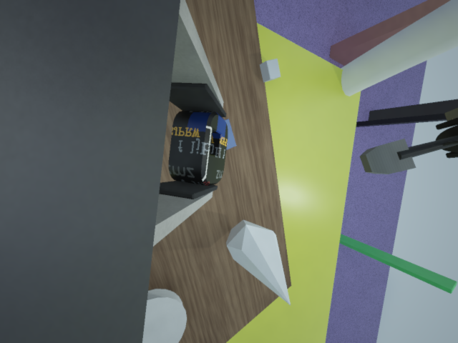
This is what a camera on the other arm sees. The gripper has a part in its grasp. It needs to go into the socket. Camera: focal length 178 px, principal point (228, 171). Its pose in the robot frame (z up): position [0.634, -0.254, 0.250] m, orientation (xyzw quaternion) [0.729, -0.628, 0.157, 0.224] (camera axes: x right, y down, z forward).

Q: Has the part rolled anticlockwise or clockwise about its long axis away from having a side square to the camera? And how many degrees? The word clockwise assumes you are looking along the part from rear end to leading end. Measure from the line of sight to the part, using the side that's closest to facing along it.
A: anticlockwise, 3°

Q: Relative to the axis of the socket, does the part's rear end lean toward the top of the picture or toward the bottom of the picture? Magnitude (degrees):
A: up, 24°

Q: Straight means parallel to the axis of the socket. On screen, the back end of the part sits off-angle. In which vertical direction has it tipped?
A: Up

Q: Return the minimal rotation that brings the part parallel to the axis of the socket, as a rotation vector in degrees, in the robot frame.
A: [3, -18, -16]

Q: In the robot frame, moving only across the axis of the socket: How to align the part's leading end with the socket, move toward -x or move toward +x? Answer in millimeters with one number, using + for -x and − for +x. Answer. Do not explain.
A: -2.3

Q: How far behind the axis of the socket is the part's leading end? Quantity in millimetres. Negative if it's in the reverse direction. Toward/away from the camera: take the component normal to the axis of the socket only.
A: 1.5

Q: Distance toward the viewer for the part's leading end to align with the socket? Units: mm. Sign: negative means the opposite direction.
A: 1.5

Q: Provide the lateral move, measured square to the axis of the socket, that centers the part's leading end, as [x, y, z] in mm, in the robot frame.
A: [2.3, 1.4, 1.1]

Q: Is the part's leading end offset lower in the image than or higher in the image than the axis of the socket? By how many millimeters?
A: lower, 2.5 mm

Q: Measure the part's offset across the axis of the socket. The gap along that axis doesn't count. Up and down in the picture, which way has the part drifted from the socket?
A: Down

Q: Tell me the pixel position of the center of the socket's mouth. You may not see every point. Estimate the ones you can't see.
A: (216, 143)

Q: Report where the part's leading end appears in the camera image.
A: (365, 163)

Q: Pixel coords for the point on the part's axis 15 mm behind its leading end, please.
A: (420, 149)

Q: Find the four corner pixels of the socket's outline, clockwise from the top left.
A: (213, 129), (221, 134), (219, 156), (210, 154)

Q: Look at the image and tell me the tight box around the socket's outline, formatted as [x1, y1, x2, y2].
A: [210, 129, 221, 156]

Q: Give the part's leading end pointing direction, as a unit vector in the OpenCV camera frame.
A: [-0.90, 0.29, 0.33]

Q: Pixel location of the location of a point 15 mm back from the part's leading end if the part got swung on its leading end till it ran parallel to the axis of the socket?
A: (421, 169)

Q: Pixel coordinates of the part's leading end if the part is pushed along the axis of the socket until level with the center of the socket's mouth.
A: (217, 149)
